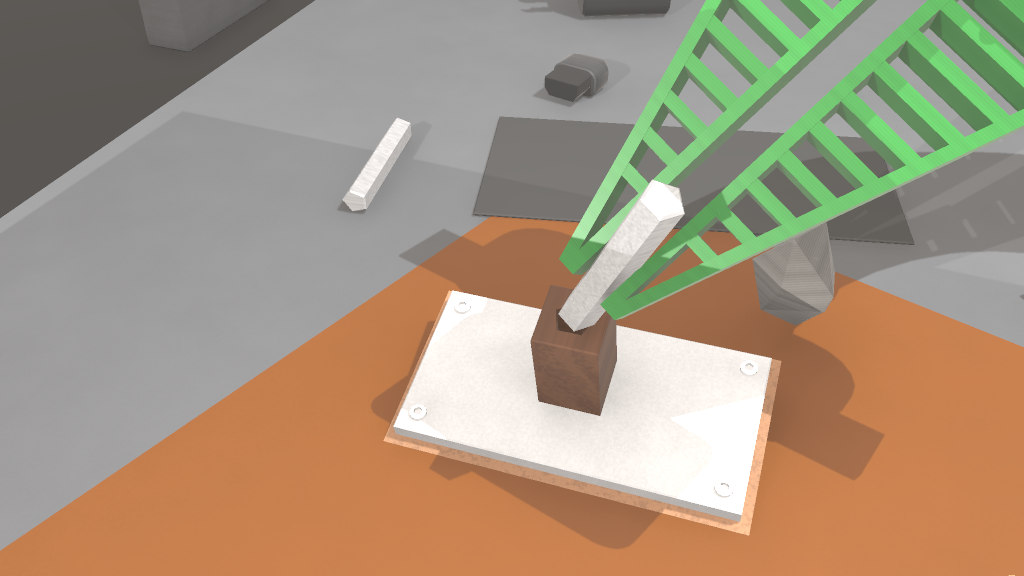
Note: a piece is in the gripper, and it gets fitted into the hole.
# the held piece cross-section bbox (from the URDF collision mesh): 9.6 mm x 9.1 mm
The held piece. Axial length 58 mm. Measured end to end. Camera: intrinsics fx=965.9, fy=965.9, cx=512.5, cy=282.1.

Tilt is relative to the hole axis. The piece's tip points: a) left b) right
a
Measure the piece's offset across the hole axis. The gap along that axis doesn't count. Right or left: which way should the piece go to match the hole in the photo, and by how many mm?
Left, 0.7 mm
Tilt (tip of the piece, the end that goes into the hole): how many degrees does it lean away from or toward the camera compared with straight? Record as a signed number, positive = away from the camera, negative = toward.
11.0°
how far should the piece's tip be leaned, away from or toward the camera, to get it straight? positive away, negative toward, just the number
-11.0°
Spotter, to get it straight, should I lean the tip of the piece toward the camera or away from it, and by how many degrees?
Toward the camera, 11.0°
